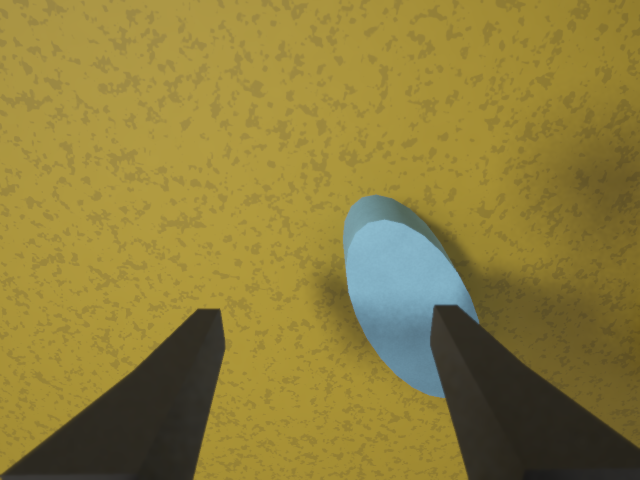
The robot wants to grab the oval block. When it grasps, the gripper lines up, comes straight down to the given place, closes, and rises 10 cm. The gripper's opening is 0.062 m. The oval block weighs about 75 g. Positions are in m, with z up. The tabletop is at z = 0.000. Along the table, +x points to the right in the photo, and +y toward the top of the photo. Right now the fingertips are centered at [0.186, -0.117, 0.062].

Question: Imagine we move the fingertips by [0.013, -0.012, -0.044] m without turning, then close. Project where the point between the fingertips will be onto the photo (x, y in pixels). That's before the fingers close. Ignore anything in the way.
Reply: [357, 282]

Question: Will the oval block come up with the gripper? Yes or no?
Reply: No
